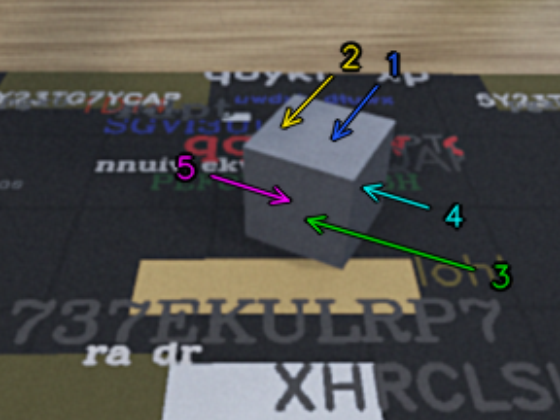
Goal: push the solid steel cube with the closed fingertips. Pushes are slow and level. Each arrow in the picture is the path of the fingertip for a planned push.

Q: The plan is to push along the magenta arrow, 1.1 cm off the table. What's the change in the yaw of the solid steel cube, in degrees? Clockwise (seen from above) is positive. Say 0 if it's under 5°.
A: -26
